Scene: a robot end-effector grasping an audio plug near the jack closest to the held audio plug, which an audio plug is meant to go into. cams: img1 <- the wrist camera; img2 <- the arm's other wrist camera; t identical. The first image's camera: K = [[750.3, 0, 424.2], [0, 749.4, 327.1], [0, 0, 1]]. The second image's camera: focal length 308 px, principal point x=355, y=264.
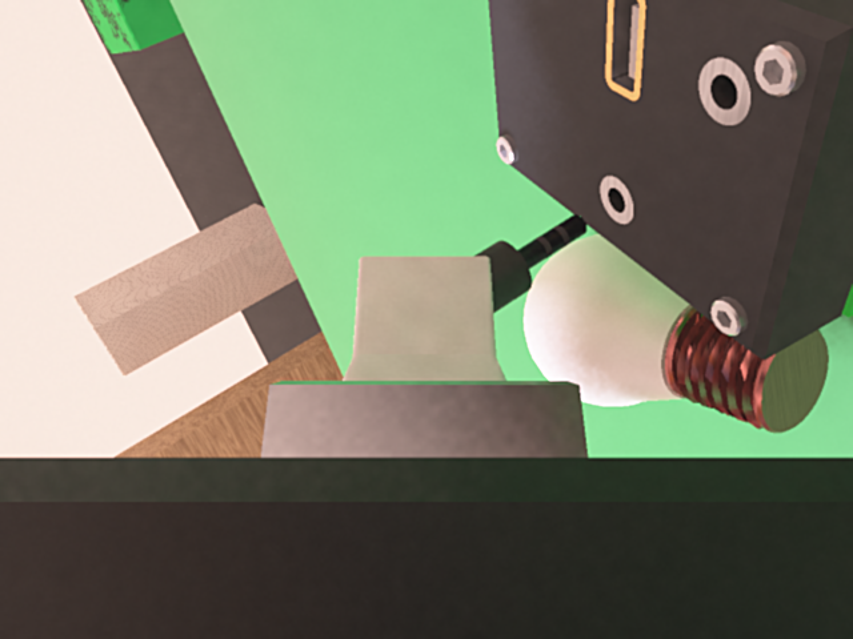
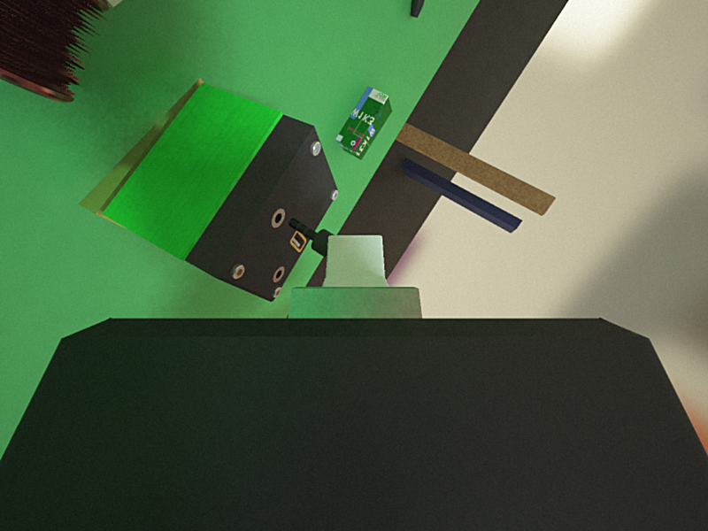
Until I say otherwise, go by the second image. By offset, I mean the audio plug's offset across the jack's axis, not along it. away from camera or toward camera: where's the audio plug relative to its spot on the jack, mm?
toward camera, 1.5 mm

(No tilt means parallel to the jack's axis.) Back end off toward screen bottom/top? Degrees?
Toward screen bottom, 6°

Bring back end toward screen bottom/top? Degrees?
Toward screen top, 6°

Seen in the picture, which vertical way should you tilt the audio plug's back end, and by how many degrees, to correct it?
Up, 6°

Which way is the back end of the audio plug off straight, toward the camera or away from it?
Toward the camera, by 3°.

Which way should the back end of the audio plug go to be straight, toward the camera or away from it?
Away from the camera, by 3°.

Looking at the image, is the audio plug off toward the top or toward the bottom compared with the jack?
It's off toward the top of the image.

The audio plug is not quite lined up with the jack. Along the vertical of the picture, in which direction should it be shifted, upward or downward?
Downward

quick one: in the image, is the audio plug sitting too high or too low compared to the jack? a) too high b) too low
a
